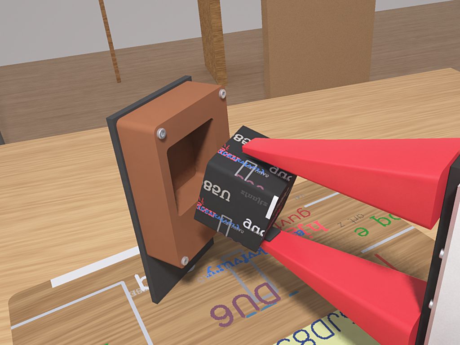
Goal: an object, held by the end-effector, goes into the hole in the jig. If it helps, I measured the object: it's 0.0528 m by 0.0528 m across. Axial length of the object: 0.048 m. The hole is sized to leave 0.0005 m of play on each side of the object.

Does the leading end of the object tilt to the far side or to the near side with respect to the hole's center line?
Near side
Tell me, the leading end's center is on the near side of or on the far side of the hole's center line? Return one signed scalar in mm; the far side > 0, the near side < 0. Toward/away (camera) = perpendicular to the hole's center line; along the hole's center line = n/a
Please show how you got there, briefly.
Leading end at [218, 171], hole at [196, 166]
Gap along the axis ≈ 19.1 mm
Pushed straight in, it lands at [196, 166]
Its miss has a component of 0.2 px to the near side
Scale that way ≈ 0.79 px/mm
Offset = 0.2 / 0.79 = 0.3 mm
Answer: -0.3
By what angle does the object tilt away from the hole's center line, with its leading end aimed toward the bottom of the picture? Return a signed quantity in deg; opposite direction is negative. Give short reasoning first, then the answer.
Leading end at [218, 171]
30 mm back along its center line: [257, 191]
If it were straight, that would be at [257, 181]
The difference has a component of 10.0 px toward the bottom of the picture
At about 1.52 px/mm, that's 10.0 / 1.52 = 6.6 mm
Its rear end leans asin(6.6 / 30) = 13° that way, so its leading end points toward the top of the picture
Answer: -13
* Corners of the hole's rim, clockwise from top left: [165, 149], [213, 116], [220, 180], [178, 218]
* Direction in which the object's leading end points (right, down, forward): [-0.87, -0.44, 0.21]
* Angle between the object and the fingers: 25°
